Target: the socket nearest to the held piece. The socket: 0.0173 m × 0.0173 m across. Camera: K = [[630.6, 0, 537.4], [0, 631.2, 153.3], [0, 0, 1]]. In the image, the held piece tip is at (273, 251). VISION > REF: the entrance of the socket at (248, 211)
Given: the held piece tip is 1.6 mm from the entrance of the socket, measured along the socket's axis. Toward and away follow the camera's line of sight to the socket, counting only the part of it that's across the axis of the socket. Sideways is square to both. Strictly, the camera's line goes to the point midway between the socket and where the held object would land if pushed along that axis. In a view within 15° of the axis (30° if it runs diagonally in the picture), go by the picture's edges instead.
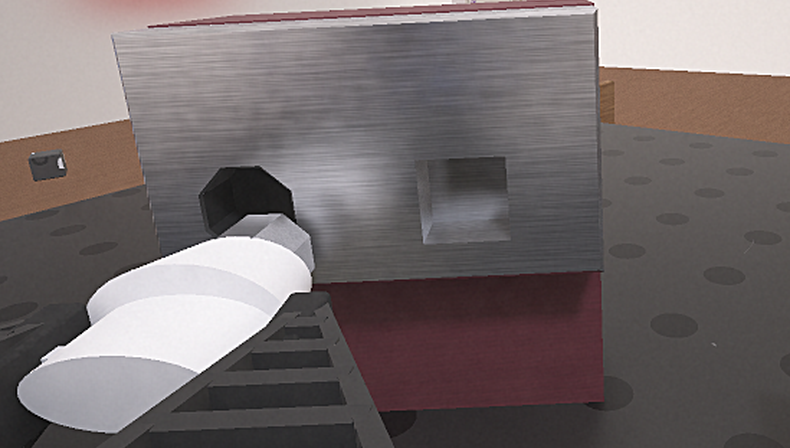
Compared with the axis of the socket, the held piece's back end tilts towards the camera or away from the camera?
Away
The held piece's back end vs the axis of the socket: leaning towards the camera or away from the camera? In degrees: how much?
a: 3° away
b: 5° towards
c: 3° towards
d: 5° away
a
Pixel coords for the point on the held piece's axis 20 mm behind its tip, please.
(219, 301)
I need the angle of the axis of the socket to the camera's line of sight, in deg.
32
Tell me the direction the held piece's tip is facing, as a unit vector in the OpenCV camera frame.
[0.05, -0.27, 0.96]
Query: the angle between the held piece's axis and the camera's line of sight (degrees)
35
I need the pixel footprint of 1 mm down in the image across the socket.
5.2
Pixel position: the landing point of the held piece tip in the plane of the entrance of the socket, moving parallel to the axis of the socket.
(277, 248)
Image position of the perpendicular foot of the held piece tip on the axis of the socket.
(244, 214)
